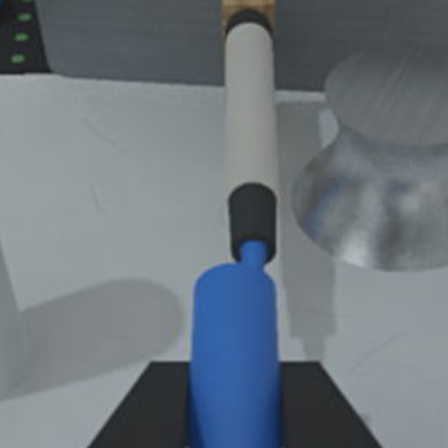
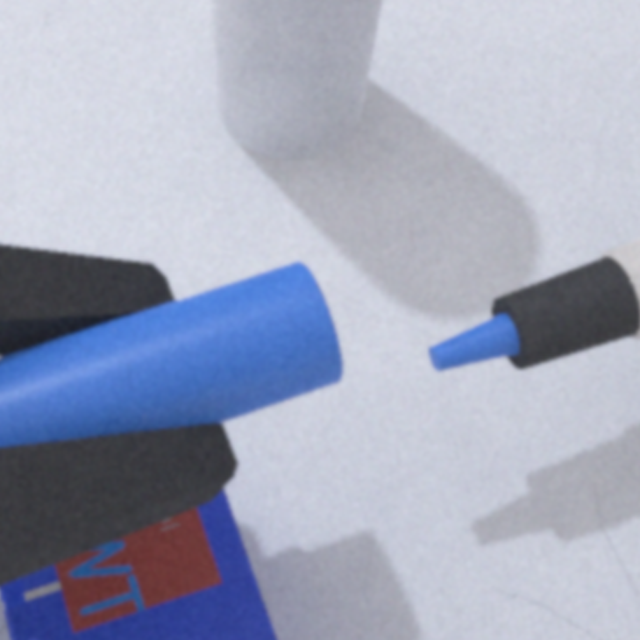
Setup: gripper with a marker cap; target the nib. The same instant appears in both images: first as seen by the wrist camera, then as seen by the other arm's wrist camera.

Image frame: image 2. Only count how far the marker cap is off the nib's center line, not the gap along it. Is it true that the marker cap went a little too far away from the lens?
No
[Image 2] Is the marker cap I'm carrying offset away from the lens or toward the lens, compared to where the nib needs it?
It's offset toward the lens.
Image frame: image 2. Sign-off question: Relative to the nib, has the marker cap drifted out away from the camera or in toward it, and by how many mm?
In toward the camera, 10.4 mm
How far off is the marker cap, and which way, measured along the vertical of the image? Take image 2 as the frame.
8.2 mm toward the top
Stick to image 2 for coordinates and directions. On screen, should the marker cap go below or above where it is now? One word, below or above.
below
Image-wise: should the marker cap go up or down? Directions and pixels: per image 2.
Down
